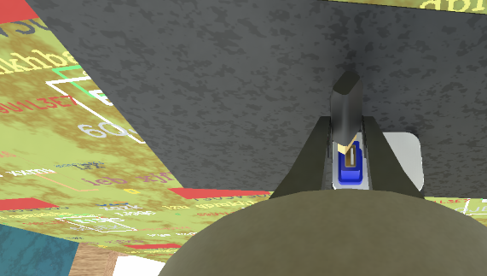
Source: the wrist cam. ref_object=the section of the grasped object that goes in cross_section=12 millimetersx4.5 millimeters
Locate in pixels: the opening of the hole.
(350, 155)

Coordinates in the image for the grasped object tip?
(347, 144)

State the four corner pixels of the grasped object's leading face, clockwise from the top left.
(349, 134), (356, 137), (345, 154), (337, 151)

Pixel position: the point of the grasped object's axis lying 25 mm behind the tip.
(346, 117)

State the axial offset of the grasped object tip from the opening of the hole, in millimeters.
9

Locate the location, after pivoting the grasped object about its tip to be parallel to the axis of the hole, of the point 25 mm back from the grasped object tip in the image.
(347, 121)

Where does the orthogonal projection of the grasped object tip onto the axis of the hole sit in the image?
(350, 148)

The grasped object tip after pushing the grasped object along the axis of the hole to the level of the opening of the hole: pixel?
(347, 151)

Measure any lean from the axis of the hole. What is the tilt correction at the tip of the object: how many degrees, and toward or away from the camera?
5° away from the camera

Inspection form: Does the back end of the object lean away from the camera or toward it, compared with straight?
The back end leans 5° away from the camera.

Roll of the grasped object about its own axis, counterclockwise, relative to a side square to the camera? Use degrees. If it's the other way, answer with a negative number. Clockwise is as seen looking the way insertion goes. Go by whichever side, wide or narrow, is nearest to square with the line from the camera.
-31

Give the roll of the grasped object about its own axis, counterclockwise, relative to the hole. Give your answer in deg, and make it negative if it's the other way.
-31

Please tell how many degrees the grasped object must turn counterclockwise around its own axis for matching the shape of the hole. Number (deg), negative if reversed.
31

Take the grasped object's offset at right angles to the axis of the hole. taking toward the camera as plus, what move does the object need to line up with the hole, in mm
+2 mm

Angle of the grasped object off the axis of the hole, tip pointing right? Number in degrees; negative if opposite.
0

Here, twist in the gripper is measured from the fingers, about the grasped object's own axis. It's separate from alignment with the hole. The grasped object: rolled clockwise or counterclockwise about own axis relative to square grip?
Clockwise

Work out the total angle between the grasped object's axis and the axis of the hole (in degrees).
5
